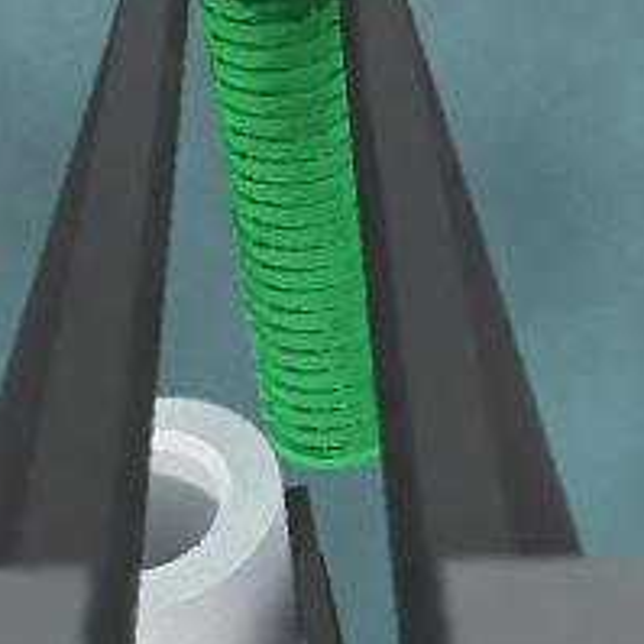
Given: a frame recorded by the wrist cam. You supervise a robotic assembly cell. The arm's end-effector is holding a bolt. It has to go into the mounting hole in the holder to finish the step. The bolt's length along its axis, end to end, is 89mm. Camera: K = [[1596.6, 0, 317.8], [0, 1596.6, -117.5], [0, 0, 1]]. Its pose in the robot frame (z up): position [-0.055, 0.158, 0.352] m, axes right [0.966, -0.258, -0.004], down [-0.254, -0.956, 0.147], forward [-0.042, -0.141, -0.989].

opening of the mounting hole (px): (137,498)
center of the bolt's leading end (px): (334,420)
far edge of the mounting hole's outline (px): (133,441)
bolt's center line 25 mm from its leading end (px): (310,234)
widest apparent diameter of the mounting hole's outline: 165 px
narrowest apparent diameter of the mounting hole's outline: 116 px
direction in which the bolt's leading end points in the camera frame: [0.11, 0.91, 0.40]
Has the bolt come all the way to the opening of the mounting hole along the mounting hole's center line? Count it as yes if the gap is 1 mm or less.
yes
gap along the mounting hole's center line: 0 mm
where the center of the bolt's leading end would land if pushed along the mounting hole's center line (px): (335,421)
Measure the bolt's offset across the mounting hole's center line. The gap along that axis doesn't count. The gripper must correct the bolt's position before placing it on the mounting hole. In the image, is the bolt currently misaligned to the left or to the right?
To the right
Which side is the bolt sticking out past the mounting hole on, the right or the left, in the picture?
right
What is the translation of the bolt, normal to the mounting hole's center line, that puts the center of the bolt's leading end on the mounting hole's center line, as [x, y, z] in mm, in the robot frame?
[-21.5, 1.0, 8.3]
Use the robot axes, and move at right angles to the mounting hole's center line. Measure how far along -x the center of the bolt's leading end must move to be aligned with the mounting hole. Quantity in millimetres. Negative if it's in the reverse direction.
21
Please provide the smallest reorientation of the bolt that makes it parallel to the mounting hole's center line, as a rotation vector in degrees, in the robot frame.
[0, 0, 0]
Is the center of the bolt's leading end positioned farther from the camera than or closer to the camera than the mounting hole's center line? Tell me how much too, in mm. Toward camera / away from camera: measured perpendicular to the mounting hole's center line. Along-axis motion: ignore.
6 mm farther
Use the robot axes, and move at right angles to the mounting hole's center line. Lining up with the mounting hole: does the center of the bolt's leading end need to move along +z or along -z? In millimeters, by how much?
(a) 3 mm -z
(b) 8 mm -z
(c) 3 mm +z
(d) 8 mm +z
d
